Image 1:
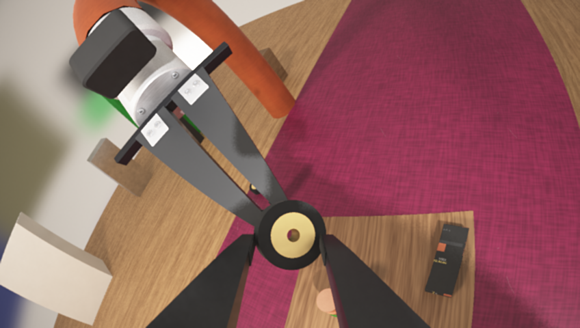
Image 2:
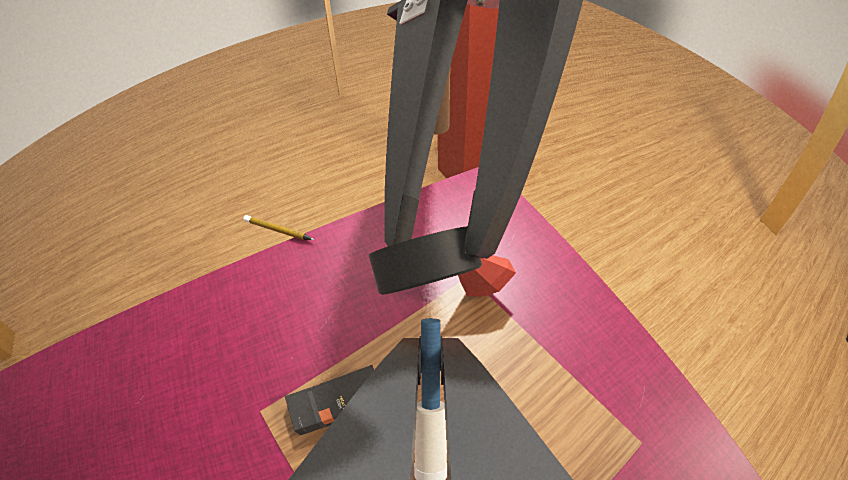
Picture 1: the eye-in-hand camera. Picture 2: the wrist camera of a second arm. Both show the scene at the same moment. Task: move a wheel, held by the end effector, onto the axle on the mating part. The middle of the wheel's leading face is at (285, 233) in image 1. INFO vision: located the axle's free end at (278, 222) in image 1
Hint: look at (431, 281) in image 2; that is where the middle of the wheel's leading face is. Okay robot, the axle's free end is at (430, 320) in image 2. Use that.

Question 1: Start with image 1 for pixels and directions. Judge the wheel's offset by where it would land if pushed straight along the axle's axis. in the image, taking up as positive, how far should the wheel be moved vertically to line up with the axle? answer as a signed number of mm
+4.1 mm

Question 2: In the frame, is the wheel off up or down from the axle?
down

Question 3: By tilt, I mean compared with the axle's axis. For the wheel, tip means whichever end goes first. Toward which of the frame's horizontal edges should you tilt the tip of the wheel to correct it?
Toward the top edge

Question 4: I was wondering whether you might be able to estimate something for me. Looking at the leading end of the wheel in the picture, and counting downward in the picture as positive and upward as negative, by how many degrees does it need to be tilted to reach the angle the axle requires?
-7°

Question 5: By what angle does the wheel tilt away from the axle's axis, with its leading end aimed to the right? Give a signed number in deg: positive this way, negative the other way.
-16

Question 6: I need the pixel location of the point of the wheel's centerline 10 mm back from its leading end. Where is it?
(291, 234)

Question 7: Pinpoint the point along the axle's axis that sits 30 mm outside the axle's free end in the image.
(277, 232)

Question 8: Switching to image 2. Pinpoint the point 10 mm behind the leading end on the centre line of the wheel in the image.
(422, 250)

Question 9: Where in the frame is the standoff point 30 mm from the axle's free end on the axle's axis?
(430, 221)

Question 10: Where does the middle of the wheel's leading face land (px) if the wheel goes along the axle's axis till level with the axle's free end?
(431, 316)

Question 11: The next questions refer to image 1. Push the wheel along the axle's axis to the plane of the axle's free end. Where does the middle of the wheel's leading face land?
(285, 229)

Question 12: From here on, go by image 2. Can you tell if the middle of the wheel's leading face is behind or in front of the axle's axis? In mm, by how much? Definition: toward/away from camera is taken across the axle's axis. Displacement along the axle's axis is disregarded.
5.7 mm behind

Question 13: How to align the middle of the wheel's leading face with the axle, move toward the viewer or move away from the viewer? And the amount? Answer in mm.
5.7 mm toward
